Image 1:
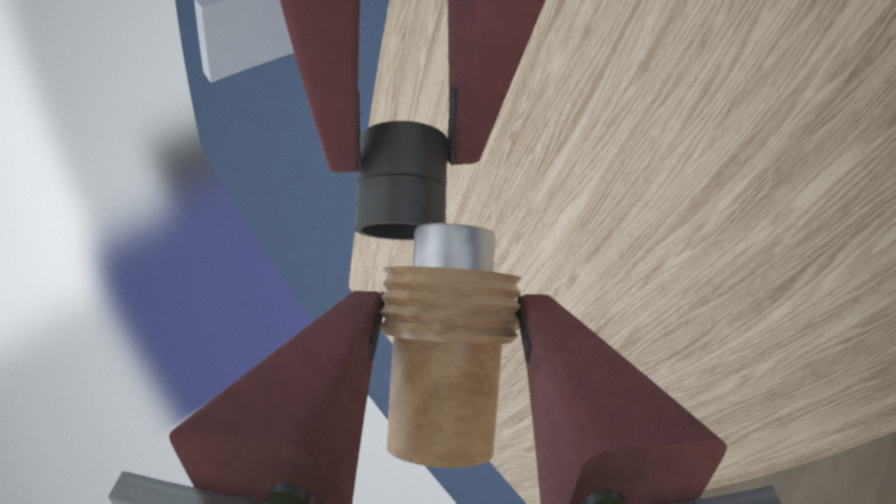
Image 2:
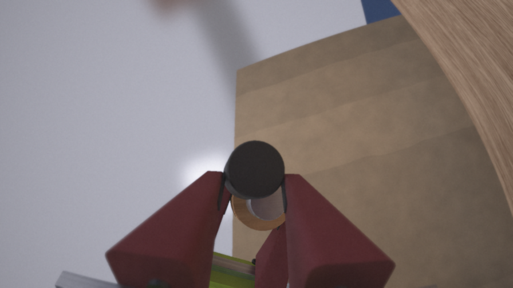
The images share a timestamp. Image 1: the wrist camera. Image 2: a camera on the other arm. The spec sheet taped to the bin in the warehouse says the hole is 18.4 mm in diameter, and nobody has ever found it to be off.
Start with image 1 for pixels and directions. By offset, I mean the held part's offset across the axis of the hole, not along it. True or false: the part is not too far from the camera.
True

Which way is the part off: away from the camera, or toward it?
toward

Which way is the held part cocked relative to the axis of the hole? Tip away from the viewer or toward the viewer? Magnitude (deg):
2° toward

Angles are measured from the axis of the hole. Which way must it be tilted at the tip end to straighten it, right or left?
left

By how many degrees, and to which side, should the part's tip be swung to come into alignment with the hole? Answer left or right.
3 degrees, left

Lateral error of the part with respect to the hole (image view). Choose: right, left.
Right

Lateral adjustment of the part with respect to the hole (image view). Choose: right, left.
Left

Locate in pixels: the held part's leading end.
(455, 230)

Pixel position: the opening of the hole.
(400, 232)

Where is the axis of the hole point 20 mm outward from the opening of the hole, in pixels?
(397, 317)

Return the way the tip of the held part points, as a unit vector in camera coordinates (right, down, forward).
[0.07, -0.99, 0.12]

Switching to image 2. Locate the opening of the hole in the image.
(247, 175)

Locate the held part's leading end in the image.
(268, 201)

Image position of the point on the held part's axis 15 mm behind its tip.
(261, 200)

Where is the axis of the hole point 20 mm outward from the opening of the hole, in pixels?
(241, 179)

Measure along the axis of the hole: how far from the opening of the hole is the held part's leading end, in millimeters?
1.1 mm

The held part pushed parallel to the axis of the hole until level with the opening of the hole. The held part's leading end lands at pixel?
(269, 201)

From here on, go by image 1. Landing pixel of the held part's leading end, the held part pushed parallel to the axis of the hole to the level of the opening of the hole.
(455, 225)

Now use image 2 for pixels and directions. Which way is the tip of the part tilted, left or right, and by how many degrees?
Right, 2 degrees

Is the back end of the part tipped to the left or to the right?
left
